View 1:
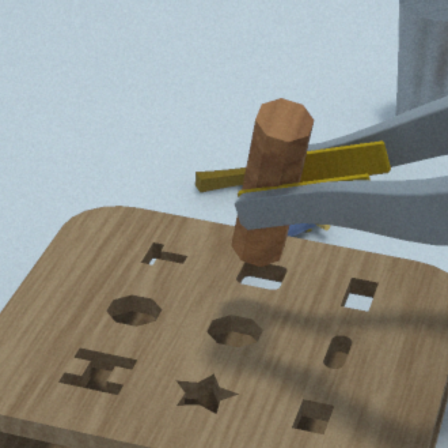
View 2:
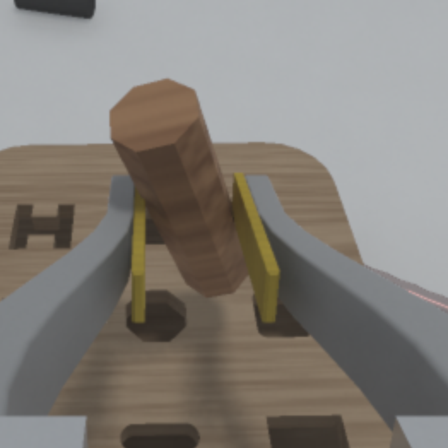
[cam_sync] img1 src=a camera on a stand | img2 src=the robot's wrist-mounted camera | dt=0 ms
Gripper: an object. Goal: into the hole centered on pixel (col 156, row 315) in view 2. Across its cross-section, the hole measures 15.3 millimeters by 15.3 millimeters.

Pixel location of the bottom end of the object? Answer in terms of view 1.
(258, 245)
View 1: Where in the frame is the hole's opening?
(234, 330)
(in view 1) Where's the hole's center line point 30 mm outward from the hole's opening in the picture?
(240, 242)
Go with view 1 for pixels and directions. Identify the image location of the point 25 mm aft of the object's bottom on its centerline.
(270, 187)
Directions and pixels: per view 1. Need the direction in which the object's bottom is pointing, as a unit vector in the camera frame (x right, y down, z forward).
[-0.12, 0.57, 0.81]
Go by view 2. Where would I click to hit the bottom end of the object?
(216, 266)
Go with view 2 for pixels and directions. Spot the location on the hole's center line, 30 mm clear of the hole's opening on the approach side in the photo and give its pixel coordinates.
(157, 235)
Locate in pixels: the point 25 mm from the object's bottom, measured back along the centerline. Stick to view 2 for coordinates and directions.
(190, 205)
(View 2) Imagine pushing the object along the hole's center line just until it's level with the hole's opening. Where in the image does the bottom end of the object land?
(209, 321)
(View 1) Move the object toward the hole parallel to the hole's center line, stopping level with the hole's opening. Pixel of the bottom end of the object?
(253, 308)
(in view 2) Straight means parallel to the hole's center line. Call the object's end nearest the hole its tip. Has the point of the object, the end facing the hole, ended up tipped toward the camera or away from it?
Away from it
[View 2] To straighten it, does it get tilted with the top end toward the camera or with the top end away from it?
Top away
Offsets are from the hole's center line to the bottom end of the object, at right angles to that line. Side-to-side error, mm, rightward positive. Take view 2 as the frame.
13 mm
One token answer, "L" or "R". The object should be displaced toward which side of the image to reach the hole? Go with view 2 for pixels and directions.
L
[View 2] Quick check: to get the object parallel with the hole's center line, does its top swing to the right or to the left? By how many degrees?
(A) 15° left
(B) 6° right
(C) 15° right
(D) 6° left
C
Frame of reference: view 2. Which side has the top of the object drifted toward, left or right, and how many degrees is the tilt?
Left, 15°
